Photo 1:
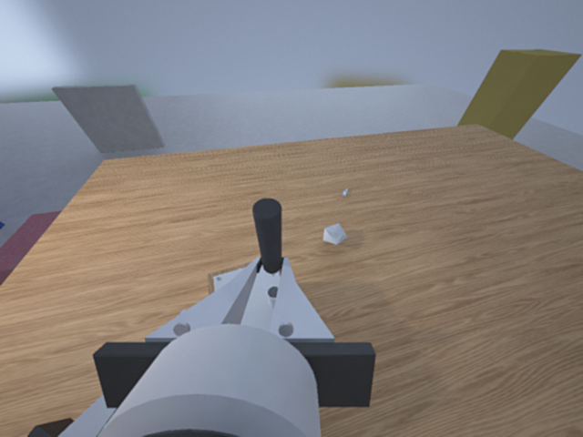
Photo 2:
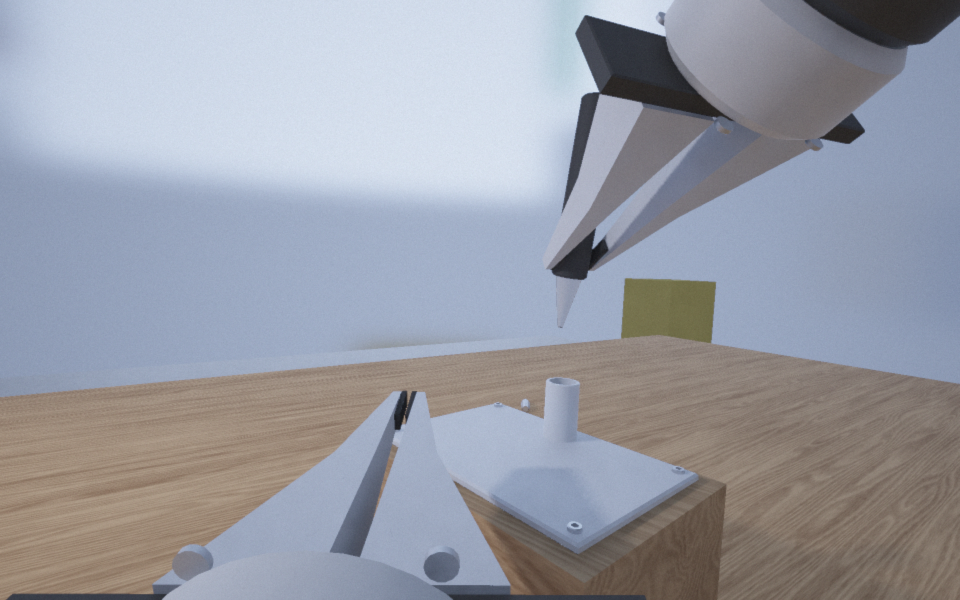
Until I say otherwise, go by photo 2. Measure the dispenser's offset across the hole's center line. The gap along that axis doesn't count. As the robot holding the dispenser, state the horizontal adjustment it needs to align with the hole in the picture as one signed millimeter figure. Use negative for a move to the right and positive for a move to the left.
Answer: -2.7 mm
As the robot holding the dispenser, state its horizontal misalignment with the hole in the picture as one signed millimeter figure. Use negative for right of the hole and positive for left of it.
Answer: +2.7 mm
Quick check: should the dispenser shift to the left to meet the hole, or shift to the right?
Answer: It should shift to the right.
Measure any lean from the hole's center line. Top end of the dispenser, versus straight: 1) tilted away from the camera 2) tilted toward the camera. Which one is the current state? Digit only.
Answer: 2
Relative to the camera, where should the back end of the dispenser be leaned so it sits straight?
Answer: Away from the camera
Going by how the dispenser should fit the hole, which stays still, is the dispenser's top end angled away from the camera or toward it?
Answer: The top end is angled 4.7 degrees toward the camera.
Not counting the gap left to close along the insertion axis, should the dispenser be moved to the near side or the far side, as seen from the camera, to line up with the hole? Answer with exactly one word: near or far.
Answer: near
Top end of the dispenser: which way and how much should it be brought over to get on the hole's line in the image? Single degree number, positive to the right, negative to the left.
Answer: -6.8°
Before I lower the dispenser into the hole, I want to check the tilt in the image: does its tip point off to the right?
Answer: No
